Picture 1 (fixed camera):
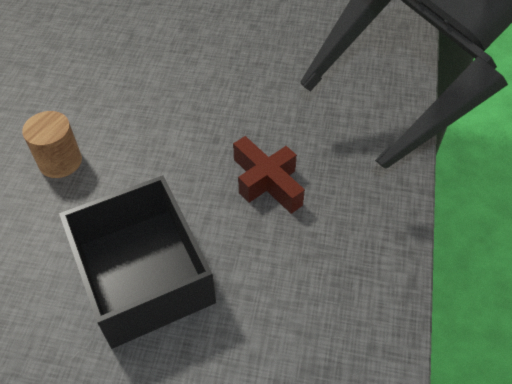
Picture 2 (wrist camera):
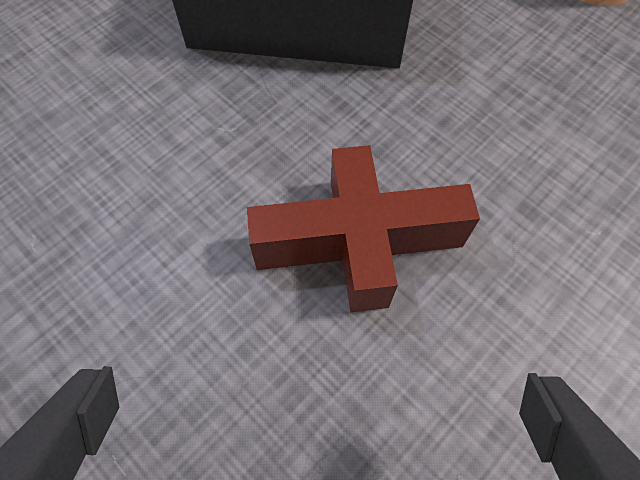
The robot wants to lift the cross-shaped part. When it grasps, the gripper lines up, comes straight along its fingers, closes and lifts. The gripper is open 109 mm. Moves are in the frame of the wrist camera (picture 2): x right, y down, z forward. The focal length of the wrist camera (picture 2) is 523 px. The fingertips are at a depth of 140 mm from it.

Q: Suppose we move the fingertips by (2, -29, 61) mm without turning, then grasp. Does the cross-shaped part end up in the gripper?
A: Yes
